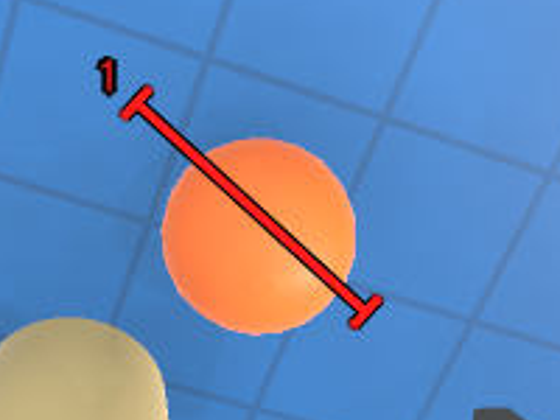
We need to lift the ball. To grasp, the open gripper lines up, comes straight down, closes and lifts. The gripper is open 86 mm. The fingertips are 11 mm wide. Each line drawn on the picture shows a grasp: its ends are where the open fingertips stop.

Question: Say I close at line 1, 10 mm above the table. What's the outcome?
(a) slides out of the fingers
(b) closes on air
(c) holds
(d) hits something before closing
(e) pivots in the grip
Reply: c
